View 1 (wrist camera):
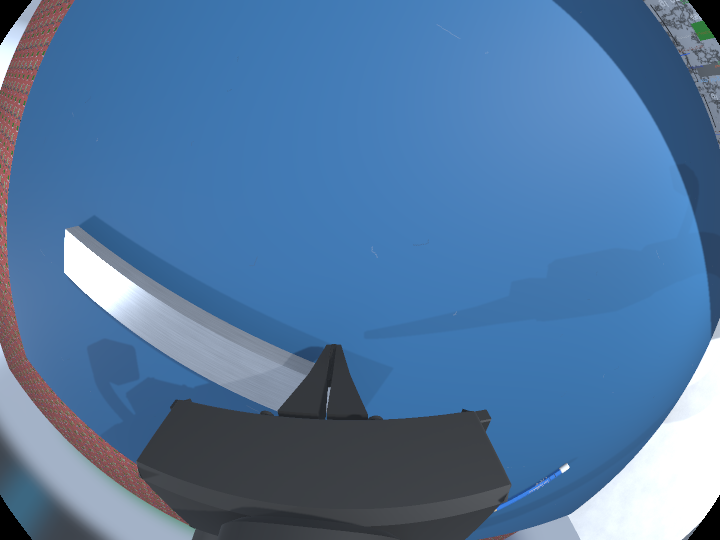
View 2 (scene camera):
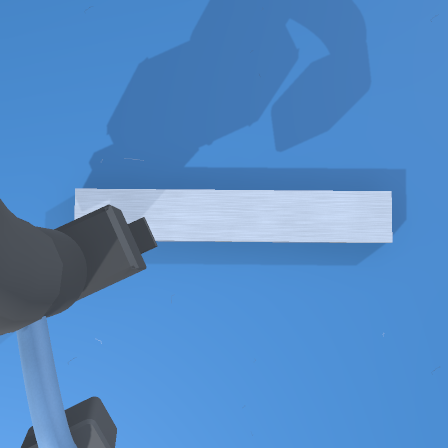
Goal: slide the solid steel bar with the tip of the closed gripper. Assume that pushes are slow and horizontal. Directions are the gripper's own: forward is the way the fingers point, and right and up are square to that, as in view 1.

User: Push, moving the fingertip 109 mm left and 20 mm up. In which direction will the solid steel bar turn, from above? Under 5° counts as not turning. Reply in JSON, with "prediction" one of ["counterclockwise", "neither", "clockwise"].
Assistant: {"prediction": "neither"}

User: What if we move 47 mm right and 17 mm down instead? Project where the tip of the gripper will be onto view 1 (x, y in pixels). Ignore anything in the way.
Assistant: (414, 369)

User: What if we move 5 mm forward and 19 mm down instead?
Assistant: (335, 368)
